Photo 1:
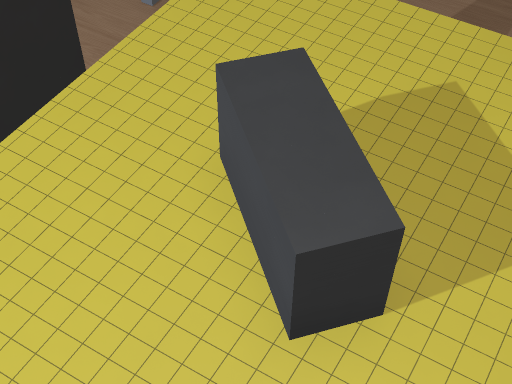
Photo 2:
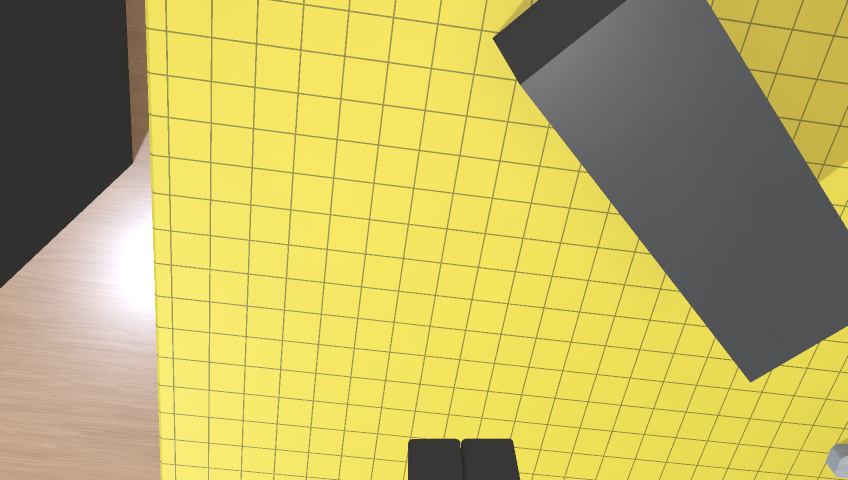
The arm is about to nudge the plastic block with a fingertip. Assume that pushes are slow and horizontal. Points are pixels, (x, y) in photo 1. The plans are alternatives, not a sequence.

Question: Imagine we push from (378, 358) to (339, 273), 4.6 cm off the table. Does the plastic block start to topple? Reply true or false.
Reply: false

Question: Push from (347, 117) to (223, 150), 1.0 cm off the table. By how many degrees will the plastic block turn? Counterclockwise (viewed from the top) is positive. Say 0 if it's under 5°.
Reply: 33

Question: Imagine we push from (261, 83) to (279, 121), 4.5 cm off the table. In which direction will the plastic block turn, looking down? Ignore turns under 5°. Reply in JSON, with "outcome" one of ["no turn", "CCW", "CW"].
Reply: {"outcome": "no turn"}
